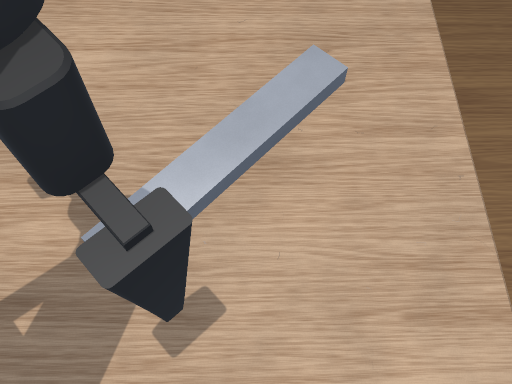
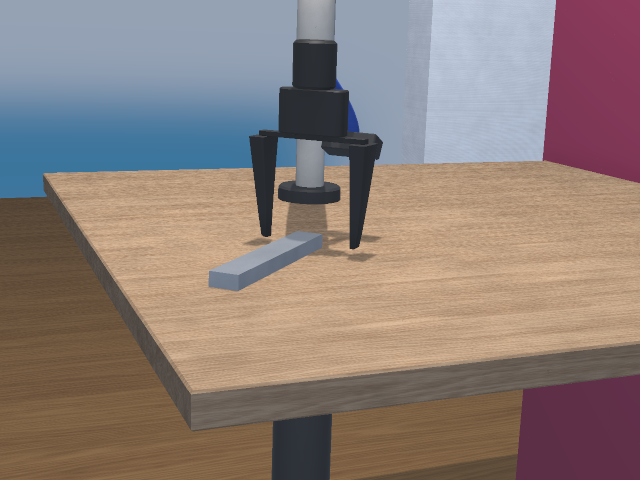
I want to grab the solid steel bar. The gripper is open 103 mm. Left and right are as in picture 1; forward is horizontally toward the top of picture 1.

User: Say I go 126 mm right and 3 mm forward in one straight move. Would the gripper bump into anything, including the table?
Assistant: Yes
